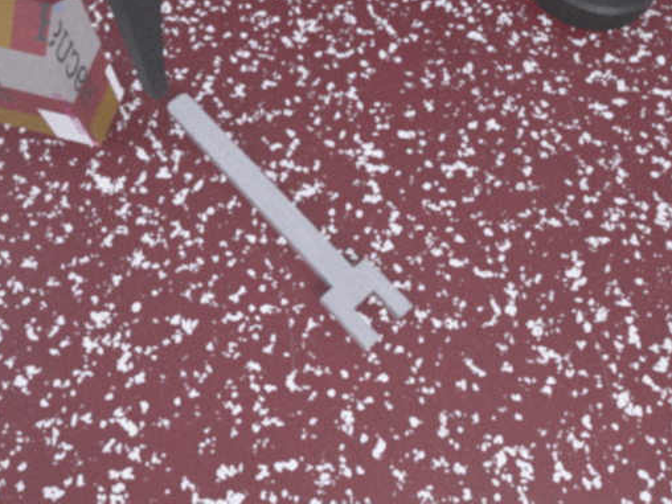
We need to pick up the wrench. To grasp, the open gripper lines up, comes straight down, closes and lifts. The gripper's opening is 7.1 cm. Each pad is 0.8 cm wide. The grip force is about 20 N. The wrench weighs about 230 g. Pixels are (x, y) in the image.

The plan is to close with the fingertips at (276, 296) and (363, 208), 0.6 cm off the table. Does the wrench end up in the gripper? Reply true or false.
true
